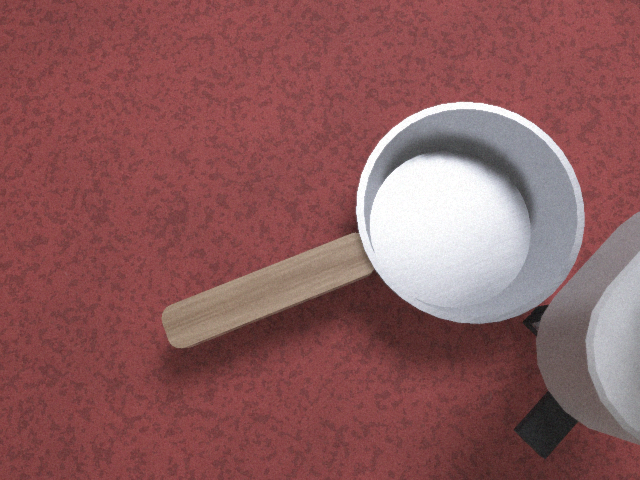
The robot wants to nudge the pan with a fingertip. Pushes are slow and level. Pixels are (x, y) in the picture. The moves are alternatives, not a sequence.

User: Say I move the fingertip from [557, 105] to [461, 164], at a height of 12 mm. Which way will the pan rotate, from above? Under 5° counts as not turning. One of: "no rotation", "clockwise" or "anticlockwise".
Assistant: anticlockwise

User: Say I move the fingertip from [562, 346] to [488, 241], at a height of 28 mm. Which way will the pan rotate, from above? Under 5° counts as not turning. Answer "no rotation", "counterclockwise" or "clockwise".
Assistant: counterclockwise

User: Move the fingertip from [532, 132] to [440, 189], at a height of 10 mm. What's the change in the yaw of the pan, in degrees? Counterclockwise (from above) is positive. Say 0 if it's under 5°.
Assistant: 11
